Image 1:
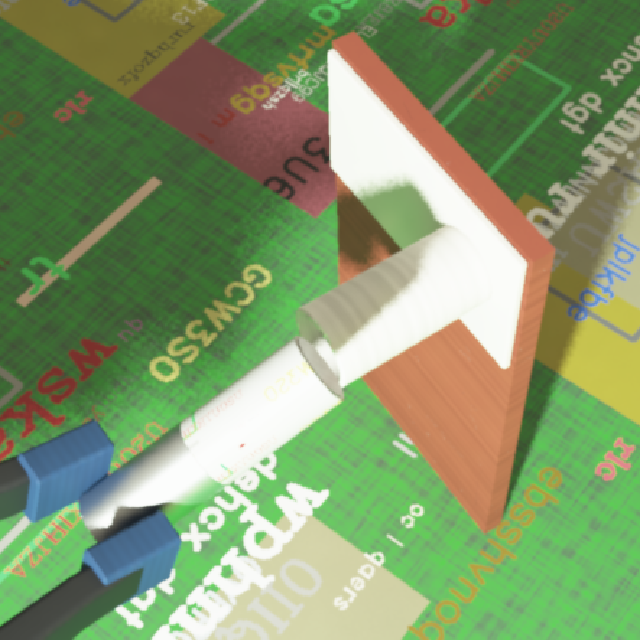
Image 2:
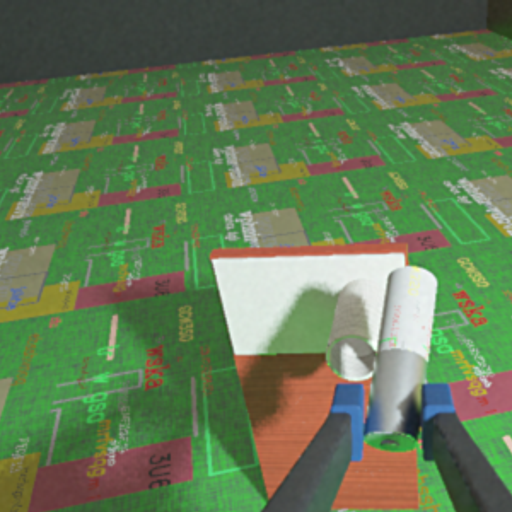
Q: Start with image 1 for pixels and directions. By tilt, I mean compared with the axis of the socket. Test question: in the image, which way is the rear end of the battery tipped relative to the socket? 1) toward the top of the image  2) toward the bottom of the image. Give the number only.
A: 2
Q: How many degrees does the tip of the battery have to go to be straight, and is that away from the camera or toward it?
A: 27°, away from the camera
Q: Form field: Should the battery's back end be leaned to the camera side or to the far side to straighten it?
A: The back end should be leaned 27° to the camera side.
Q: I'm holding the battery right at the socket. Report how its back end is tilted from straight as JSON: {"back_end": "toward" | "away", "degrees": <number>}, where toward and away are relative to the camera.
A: {"back_end": "away", "degrees": 27}
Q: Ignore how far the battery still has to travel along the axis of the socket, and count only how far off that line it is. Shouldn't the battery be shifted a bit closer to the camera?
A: No
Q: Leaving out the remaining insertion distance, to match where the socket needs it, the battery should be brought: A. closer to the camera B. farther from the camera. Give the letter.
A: B
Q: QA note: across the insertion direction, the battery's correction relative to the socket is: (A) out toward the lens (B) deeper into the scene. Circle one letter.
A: B
